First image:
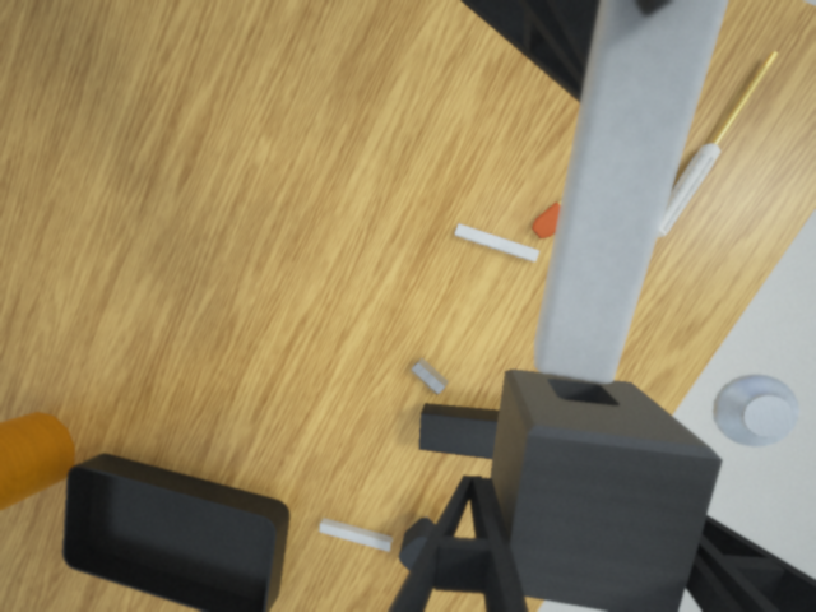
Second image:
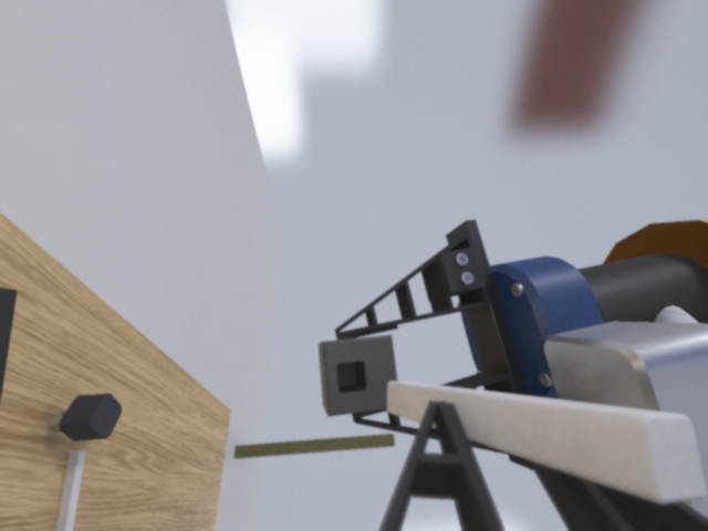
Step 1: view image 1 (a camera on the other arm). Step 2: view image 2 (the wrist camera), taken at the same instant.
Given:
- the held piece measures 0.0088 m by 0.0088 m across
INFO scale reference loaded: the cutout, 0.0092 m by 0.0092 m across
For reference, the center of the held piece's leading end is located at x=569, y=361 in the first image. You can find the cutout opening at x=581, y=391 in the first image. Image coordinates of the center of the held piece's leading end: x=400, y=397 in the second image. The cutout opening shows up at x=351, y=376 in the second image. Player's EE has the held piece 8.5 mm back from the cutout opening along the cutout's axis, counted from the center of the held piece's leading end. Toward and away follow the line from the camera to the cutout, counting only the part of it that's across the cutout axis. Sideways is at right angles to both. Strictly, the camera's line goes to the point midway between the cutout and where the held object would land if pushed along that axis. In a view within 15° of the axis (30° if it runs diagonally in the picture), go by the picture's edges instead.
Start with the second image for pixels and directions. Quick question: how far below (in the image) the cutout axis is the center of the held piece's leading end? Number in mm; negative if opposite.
+5.4
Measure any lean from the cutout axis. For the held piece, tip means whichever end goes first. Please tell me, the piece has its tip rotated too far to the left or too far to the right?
Too far to the left.
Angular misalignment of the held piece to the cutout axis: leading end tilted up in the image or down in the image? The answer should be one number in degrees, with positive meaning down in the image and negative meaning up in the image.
+0.6
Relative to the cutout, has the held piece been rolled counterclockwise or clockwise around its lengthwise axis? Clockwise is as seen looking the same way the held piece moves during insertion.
clockwise
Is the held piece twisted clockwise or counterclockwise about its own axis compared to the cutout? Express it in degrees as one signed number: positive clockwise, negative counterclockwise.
+9.2
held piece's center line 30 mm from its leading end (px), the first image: x=636, y=88
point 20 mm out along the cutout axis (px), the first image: x=604, y=268
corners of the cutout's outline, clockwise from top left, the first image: x=545, y=377, x=600, y=383, x=622, y=407, x=559, y=399
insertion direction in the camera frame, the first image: [-0.07, 0.97, 0.22]
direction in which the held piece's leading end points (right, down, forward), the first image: [-0.04, 0.92, 0.40]
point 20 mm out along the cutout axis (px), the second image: x=363, y=381
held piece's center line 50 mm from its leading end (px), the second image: x=552, y=430
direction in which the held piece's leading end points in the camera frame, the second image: [-0.33, 0.23, 0.91]
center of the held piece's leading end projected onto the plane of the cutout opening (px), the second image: x=392, y=393
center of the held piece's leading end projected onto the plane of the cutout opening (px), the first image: x=558, y=422
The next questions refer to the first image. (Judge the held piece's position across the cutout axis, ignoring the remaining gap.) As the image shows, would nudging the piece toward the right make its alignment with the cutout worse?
No
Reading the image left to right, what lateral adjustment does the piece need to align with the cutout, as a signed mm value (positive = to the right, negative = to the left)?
+2.1 mm
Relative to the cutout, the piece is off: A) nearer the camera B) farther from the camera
A
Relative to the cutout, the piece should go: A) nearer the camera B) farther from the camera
B
